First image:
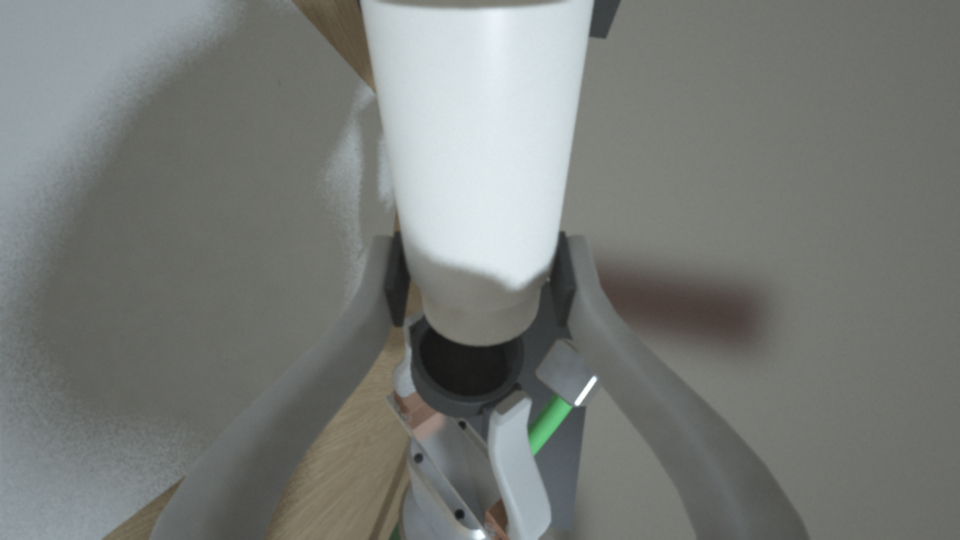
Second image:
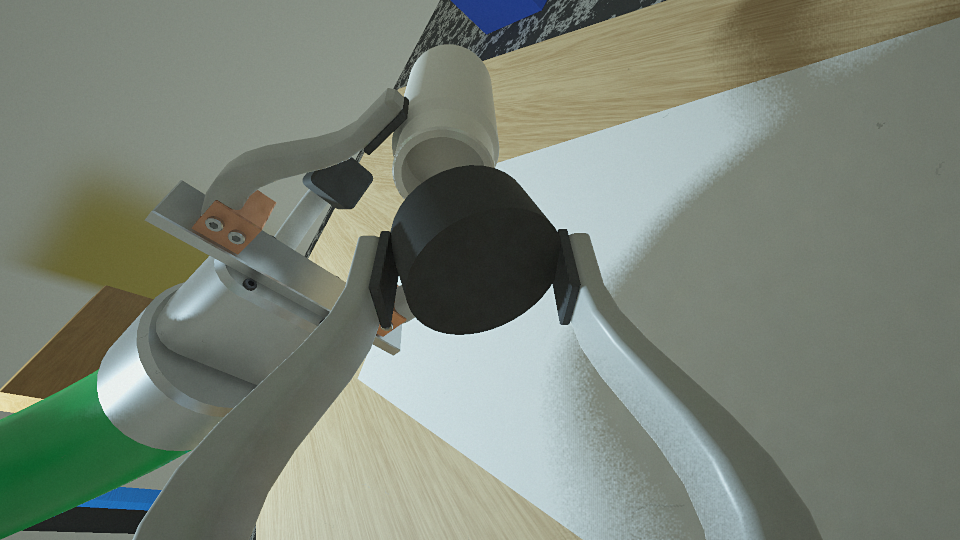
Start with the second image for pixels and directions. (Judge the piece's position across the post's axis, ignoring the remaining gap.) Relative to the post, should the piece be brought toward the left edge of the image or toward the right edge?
It should be brought toward the left edge.
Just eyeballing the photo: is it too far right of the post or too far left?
It's too far right.
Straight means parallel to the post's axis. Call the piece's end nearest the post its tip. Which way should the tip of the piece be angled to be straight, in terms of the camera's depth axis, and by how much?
Toward the camera, 3°
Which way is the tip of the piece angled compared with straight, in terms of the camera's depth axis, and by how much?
Away from the camera, 3°
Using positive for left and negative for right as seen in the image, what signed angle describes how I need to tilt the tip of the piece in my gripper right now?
-18°
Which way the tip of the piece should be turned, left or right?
It should be turned to the right.
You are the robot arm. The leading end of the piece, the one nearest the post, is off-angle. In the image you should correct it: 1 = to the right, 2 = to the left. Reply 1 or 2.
1
